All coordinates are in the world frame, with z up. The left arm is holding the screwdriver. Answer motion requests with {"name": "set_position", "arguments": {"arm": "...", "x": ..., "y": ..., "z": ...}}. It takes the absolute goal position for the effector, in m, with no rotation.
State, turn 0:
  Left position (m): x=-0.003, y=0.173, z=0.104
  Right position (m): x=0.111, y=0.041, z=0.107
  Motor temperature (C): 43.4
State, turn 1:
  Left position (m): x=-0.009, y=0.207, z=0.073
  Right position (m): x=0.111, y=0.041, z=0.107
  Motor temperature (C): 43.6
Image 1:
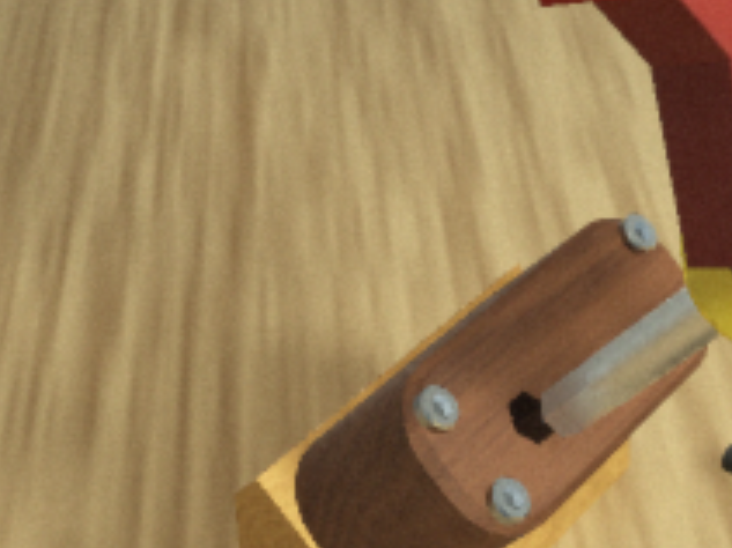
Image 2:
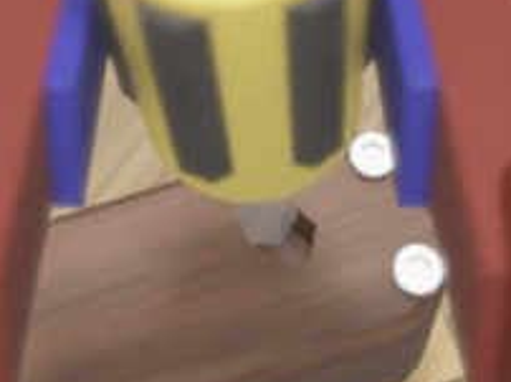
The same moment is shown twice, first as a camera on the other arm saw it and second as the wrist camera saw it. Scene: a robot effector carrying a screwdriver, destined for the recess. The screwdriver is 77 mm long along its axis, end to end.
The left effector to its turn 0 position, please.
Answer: {"name": "set_position", "arguments": {"arm": "left", "x": -0.003, "y": 0.173, "z": 0.104}}
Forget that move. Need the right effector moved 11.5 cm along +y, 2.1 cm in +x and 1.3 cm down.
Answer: {"name": "set_position", "arguments": {"arm": "right", "x": 0.132, "y": 0.156, "z": 0.094}}
